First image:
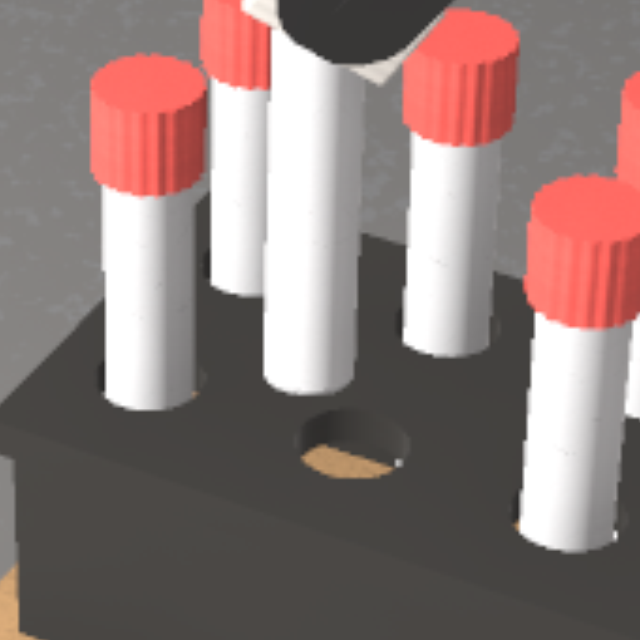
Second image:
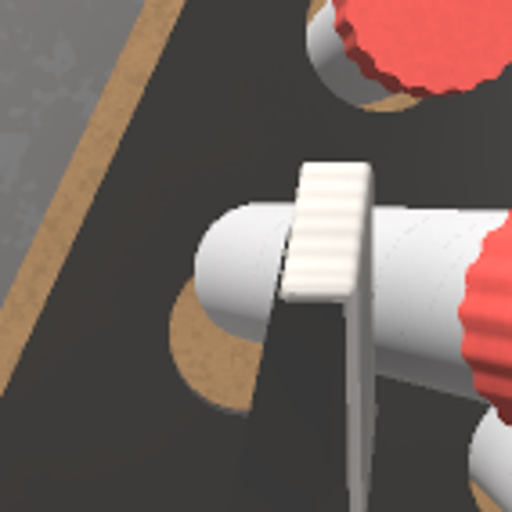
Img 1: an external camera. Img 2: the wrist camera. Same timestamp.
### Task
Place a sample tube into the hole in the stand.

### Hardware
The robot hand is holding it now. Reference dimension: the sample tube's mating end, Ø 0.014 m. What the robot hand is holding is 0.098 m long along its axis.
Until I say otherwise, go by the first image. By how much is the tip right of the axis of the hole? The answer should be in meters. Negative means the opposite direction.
-0.0070

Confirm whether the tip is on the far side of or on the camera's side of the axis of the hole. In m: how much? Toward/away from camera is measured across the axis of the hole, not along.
far side, 0.0003 m

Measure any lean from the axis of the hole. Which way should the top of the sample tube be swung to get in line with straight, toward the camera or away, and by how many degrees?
Toward the camera, 13°
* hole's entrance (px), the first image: [352, 443]
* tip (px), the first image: [308, 378]
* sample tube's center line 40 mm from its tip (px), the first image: [316, 130]
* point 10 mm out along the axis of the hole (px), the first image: [354, 390]
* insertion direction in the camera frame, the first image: [0.00, 0.87, 0.50]
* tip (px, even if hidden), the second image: [257, 271]
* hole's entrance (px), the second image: [250, 332]
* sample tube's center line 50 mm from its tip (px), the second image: [416, 294]
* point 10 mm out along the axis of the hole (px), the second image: [253, 339]
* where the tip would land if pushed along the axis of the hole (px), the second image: [253, 266]
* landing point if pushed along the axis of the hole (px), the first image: [306, 440]

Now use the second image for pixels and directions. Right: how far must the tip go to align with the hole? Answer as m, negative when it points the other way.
-0.0002
